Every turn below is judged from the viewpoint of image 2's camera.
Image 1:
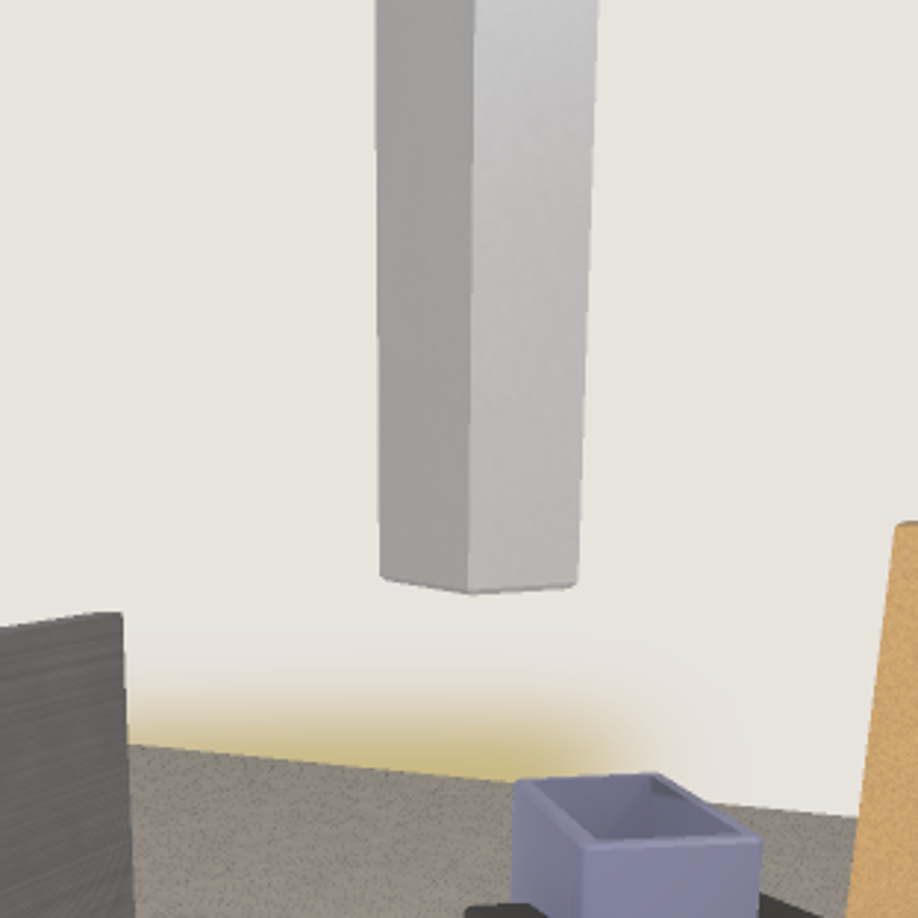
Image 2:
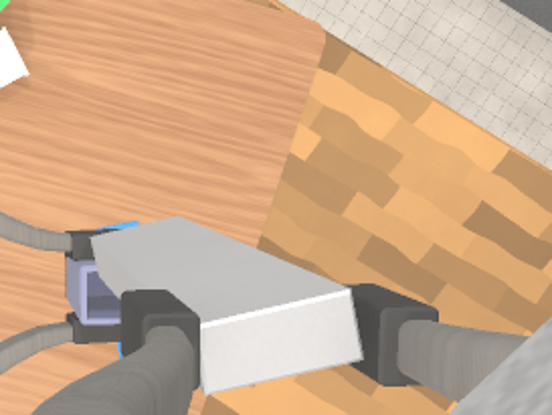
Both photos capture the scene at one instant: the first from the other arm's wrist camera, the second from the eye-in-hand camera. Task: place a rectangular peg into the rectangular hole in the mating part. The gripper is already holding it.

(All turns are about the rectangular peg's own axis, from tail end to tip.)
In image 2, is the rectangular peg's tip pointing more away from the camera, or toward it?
Away
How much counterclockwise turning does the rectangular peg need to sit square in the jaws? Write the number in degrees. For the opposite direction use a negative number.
-12
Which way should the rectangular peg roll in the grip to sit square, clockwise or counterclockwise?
Clockwise
